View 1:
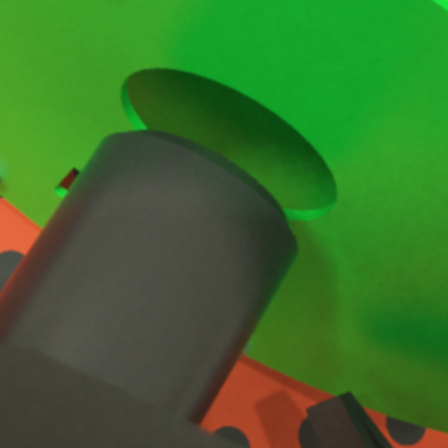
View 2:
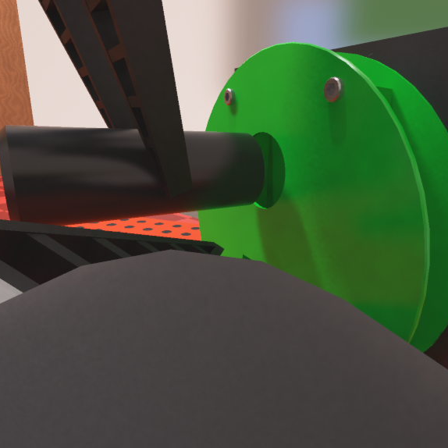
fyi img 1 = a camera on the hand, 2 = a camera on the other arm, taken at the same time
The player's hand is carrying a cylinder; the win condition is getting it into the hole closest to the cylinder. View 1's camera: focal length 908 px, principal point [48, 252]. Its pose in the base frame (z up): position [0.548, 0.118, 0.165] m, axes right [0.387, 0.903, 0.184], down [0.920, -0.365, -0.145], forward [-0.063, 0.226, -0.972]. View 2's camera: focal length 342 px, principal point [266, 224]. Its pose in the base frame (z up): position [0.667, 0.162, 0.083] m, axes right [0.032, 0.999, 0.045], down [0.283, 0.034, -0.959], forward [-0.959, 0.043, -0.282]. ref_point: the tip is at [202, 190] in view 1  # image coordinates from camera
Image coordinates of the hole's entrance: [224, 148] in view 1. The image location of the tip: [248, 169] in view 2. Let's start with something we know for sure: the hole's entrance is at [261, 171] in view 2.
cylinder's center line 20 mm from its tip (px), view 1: [113, 334]
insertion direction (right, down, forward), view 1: [0.53, -0.81, 0.22]
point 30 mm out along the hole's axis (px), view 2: [186, 174]
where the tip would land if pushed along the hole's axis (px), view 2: [262, 168]
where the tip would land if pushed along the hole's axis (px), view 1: [228, 148]
